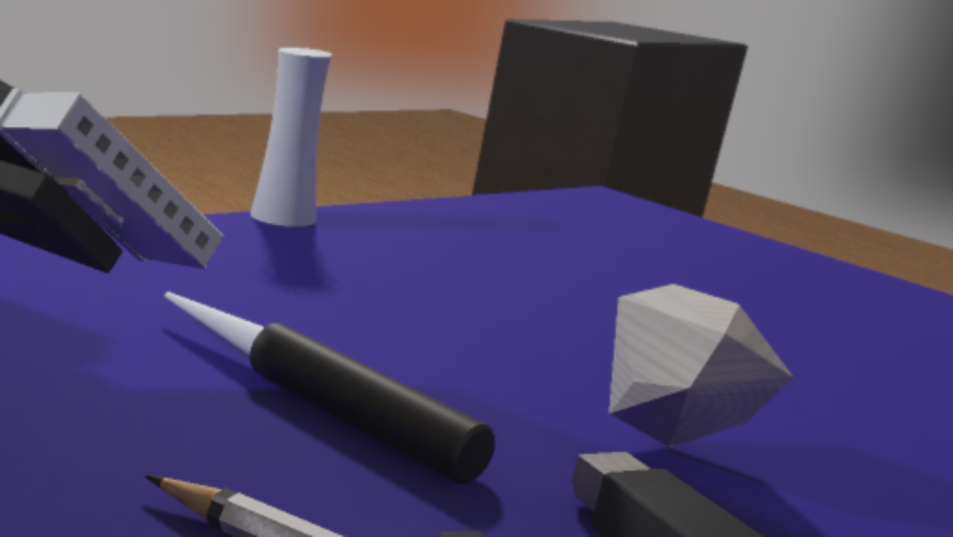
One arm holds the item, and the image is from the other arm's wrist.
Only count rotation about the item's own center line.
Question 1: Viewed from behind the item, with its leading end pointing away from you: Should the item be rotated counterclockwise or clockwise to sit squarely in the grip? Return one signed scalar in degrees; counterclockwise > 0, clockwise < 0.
0.0
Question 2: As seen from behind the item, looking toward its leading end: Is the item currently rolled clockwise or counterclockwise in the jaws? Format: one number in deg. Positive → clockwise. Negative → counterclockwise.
0.0
